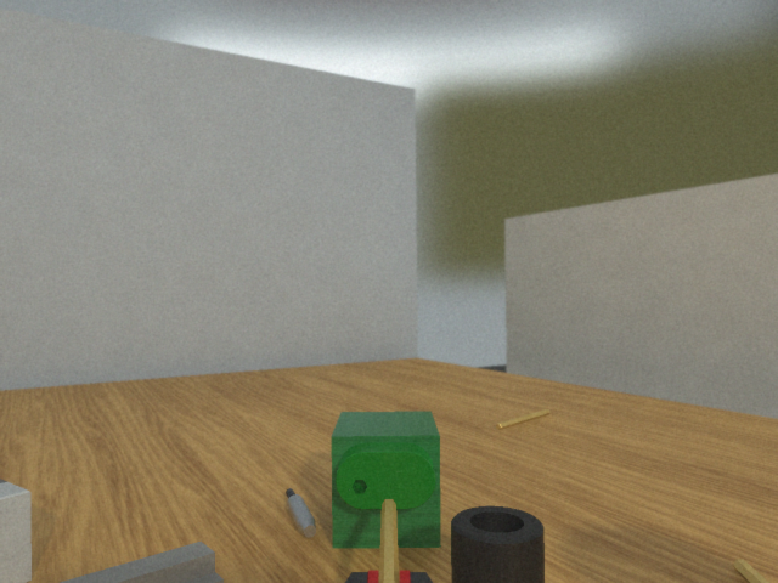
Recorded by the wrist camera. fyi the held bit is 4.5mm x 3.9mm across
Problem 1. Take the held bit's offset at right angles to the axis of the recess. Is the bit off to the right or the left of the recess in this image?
The right
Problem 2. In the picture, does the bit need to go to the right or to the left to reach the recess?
It needs to go to the left.
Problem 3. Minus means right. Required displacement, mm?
9.6 mm
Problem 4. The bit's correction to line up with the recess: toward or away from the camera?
Away
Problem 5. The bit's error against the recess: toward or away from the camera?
Toward
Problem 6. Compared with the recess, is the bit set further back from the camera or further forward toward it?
Further forward
